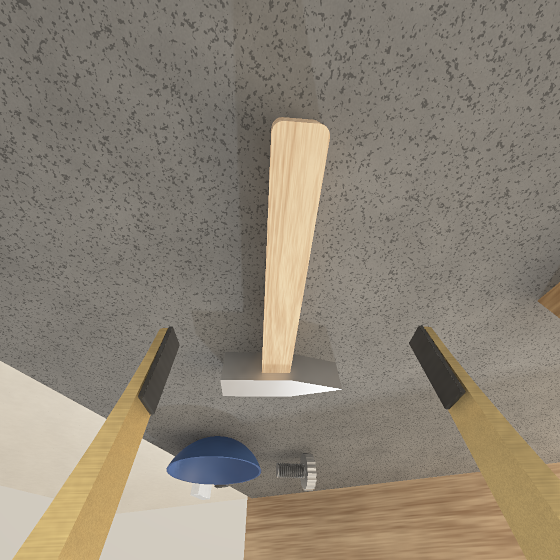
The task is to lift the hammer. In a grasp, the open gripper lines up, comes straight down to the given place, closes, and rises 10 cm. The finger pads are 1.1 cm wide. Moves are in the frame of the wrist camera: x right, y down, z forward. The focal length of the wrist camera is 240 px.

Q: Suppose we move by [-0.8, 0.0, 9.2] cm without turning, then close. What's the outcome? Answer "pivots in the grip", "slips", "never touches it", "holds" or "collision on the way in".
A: pivots in the grip

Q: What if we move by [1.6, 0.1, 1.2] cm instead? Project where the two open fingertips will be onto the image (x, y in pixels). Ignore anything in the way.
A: [225, 332] and [432, 331]

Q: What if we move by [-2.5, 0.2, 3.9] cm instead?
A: [161, 322] and [328, 321]

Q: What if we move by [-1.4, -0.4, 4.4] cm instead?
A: [185, 311] and [346, 310]

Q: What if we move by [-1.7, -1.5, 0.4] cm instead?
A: [139, 296] and [366, 296]

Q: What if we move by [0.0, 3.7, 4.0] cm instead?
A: [208, 385] and [373, 382]

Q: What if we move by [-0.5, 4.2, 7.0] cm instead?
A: [213, 373] and [348, 372]

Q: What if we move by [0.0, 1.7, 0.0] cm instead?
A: [176, 379] and [413, 376]

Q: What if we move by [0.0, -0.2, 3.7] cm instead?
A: [205, 315] and [374, 315]
